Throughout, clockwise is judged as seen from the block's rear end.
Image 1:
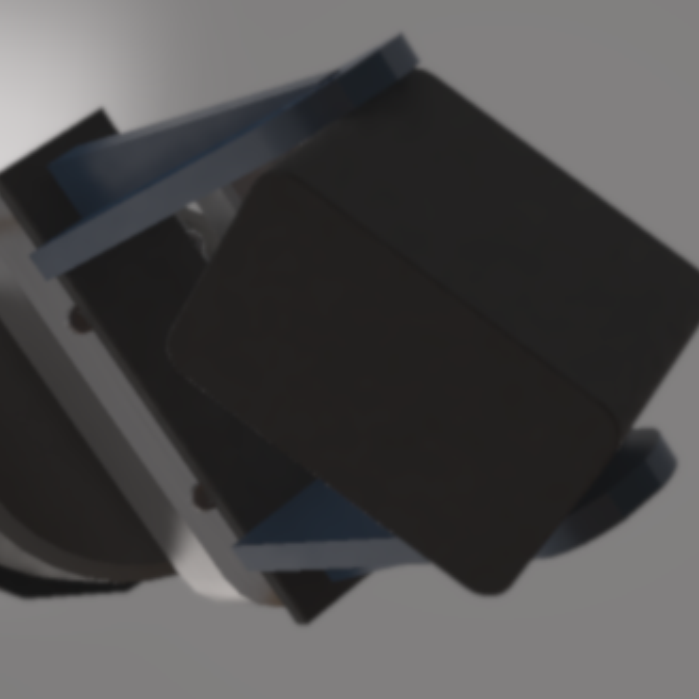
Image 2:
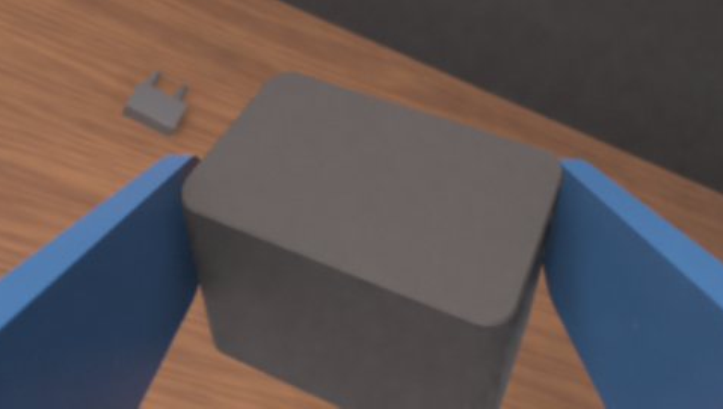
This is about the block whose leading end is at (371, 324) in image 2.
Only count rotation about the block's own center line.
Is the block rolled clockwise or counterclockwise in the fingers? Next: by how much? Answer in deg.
Clockwise, 24 degrees
